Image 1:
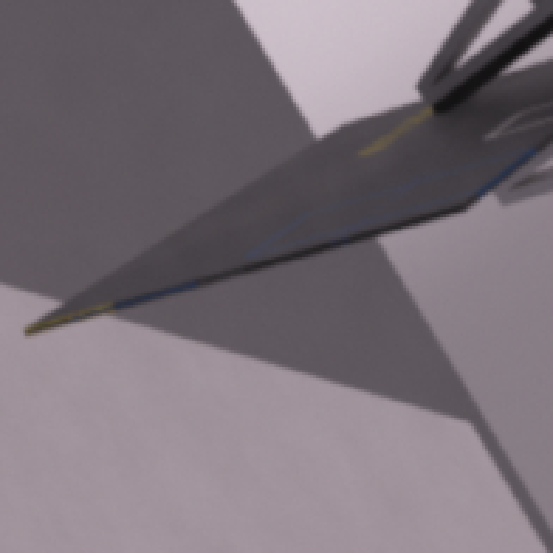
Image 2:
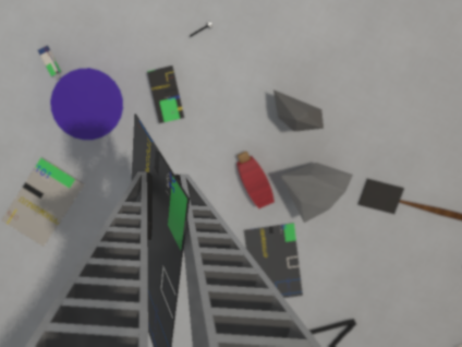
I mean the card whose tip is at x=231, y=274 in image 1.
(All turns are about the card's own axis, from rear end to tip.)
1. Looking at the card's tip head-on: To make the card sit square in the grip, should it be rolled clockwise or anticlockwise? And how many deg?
18° anticlockwise
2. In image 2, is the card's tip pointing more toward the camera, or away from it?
away
